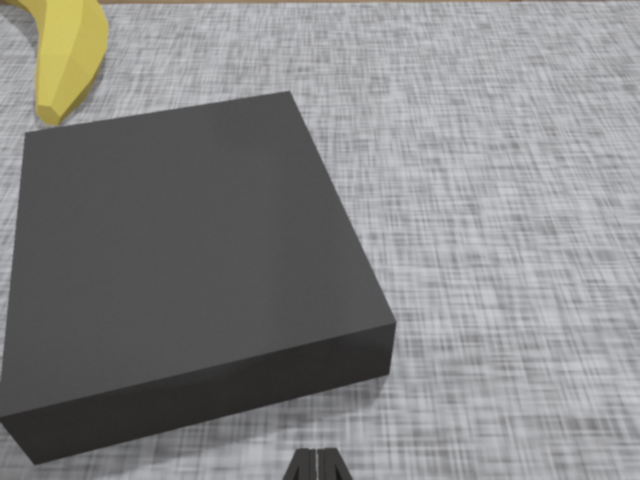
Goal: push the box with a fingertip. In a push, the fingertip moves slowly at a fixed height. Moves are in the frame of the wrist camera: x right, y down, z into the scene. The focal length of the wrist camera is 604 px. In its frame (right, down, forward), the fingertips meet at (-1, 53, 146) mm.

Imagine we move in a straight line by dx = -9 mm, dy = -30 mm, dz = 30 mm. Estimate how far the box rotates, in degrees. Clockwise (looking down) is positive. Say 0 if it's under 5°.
-6
